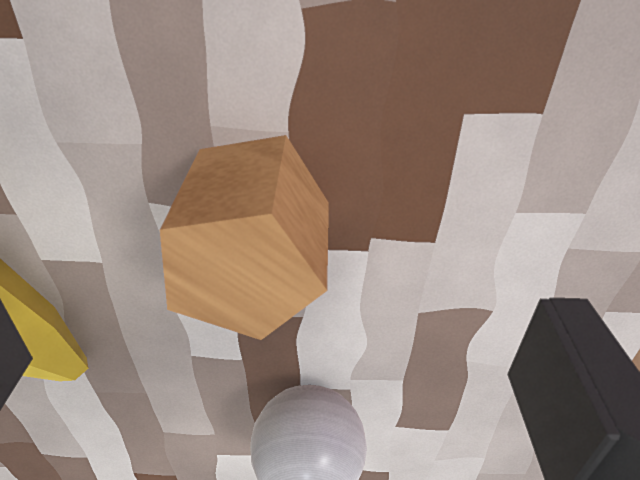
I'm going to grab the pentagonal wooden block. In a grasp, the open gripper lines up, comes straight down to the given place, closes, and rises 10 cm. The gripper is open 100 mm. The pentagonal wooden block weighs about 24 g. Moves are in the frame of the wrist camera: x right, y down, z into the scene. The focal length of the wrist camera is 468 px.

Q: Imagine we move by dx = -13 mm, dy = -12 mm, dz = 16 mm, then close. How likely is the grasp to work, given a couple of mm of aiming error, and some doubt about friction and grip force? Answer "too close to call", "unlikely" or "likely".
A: too close to call
